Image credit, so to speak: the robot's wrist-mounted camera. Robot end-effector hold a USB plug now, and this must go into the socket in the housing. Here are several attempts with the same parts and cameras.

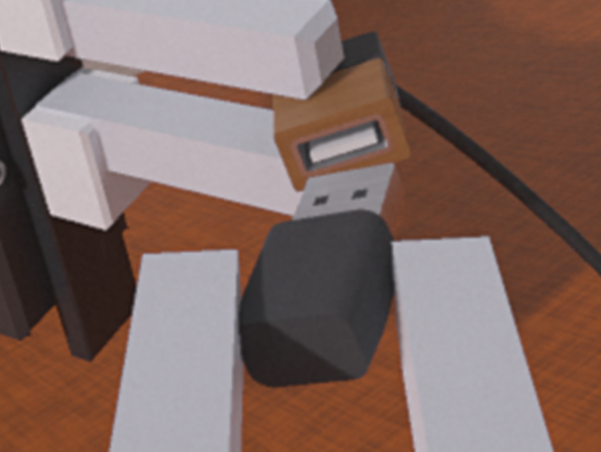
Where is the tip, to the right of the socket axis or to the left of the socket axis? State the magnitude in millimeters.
right, 1.4 mm
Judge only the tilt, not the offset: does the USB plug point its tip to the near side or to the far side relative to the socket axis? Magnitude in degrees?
near side, 5.6 deg
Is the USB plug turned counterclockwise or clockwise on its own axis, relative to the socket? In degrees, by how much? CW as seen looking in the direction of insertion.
counterclockwise, 2.6 deg
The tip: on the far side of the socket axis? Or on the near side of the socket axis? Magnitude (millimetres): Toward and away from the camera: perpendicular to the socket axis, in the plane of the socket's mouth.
near side, 4.3 mm
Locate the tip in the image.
[356, 183]
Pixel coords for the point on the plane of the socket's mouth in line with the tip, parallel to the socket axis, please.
[348, 117]

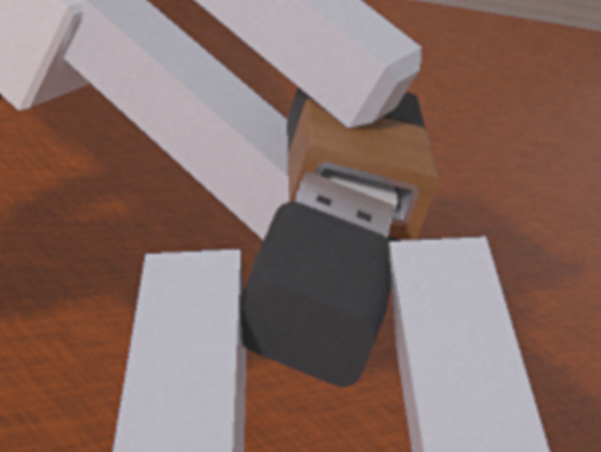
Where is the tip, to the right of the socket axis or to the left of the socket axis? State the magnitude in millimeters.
left, 2.4 mm
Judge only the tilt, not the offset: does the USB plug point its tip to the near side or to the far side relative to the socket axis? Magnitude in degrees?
far side, 4.8 deg
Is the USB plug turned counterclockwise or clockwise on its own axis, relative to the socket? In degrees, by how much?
clockwise, 0.5 deg
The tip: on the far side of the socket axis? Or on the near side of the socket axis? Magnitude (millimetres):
near side, 0.7 mm
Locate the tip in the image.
[345, 201]
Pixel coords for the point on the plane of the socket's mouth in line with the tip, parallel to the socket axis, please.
[344, 191]

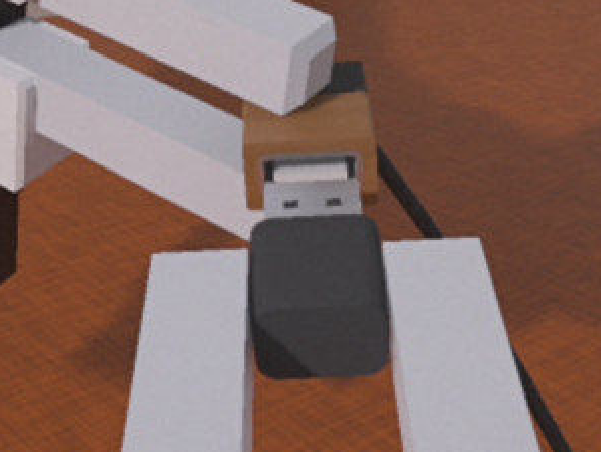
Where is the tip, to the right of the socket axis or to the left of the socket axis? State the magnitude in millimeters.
0.0 mm
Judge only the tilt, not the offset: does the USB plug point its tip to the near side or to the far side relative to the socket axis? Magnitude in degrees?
0.0 deg
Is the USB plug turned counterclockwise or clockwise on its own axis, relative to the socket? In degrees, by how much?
0.0 deg
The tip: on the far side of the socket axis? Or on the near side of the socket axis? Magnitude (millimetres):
0.0 mm
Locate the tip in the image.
[311, 194]
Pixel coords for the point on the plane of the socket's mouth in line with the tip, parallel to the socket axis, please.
[310, 174]

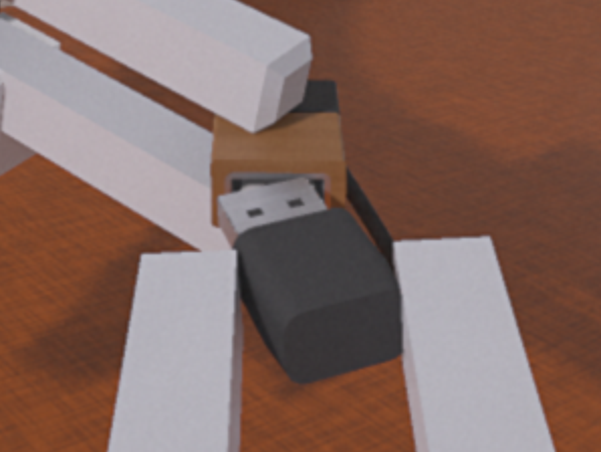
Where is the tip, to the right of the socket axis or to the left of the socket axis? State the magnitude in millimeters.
left, 2.0 mm
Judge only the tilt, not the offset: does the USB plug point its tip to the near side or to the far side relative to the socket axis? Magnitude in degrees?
far side, 1.5 deg
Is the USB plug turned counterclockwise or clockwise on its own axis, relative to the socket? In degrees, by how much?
counterclockwise, 3.9 deg
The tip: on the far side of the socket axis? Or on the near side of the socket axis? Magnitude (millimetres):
near side, 1.0 mm
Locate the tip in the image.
[262, 201]
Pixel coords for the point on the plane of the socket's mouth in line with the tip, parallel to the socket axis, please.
[262, 187]

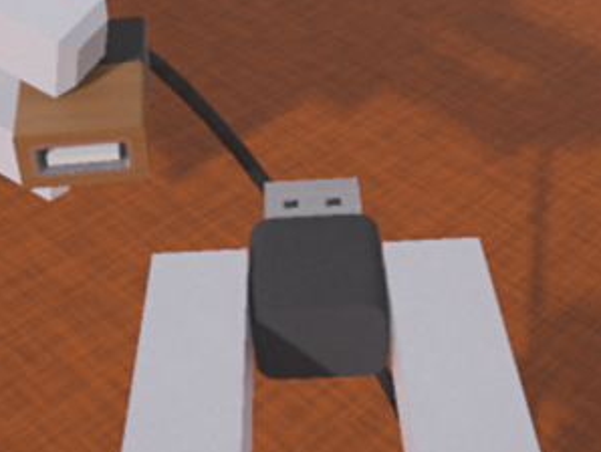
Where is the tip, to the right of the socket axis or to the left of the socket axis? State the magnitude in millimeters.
right, 30.0 mm
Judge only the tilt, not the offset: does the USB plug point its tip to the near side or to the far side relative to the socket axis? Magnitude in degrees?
far side, 15.6 deg
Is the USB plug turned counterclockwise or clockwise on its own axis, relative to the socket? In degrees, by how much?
counterclockwise, 1.0 deg
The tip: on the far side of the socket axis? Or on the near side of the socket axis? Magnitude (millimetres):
near side, 1.9 mm
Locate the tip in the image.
[311, 194]
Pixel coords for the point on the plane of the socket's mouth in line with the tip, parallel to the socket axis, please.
[302, 135]

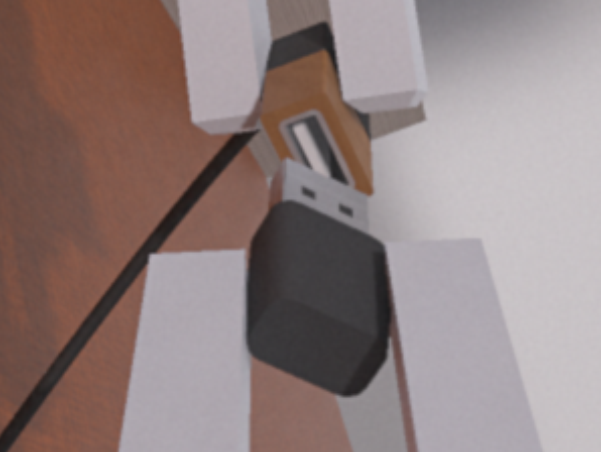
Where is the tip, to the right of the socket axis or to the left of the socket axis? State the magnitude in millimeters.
right, 0.3 mm
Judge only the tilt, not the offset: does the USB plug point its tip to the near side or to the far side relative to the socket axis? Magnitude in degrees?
near side, 2.0 deg
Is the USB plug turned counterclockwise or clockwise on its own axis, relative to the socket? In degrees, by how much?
counterclockwise, 38.4 deg
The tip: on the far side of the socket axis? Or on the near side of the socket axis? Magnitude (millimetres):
near side, 3.3 mm
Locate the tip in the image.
[318, 188]
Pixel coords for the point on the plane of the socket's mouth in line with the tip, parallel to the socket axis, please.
[320, 134]

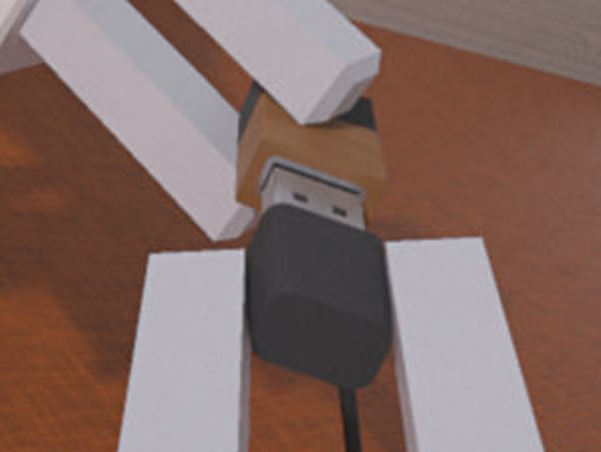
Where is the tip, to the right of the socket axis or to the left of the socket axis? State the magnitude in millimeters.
0.0 mm
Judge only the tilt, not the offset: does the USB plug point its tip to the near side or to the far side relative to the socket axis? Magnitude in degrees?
0.0 deg
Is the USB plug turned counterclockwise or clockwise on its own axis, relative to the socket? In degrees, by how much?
0.0 deg
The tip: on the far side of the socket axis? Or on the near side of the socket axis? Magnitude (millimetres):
near side, 0.1 mm
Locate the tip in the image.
[311, 195]
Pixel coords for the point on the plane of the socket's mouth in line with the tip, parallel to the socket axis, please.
[311, 191]
